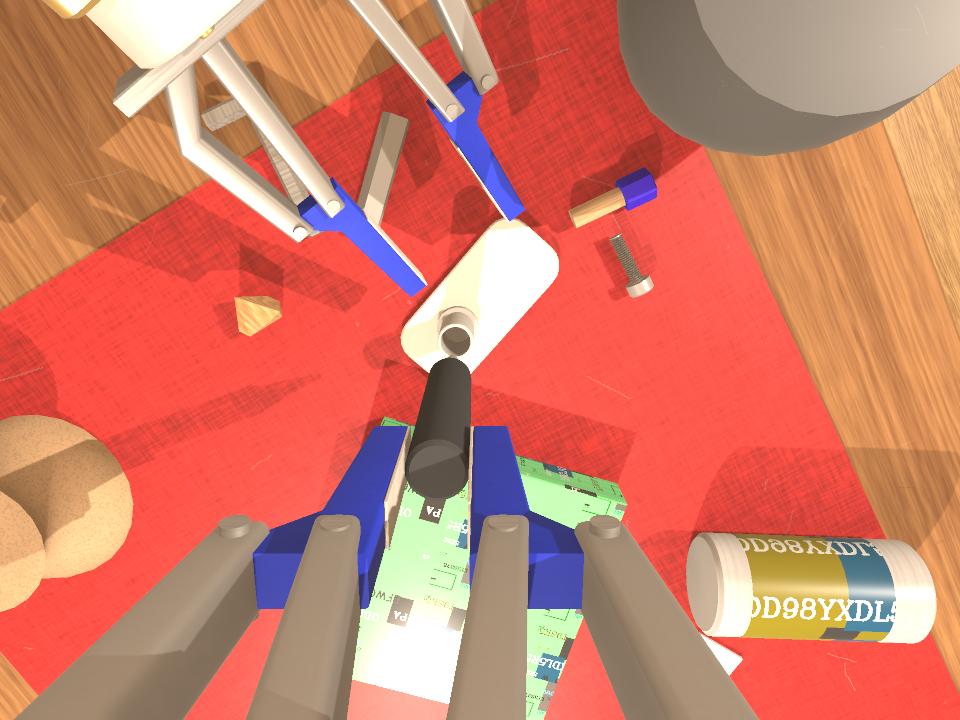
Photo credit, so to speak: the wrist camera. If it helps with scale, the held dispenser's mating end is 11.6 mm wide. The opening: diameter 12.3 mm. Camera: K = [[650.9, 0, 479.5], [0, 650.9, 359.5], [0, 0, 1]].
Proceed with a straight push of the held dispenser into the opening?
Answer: Yes. It's lined up and straight, so guide it straight in.
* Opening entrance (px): (455, 341)
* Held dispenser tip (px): (452, 357)
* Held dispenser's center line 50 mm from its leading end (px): (447, 396)
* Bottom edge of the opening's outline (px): (455, 356)
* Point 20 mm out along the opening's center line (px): (453, 352)
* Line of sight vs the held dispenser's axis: 13°
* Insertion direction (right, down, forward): [0.00, -0.23, 0.97]
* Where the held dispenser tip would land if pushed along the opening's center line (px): (455, 341)
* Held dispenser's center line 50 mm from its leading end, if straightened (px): (446, 397)
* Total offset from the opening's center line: 0.1 mm
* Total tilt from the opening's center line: 0°
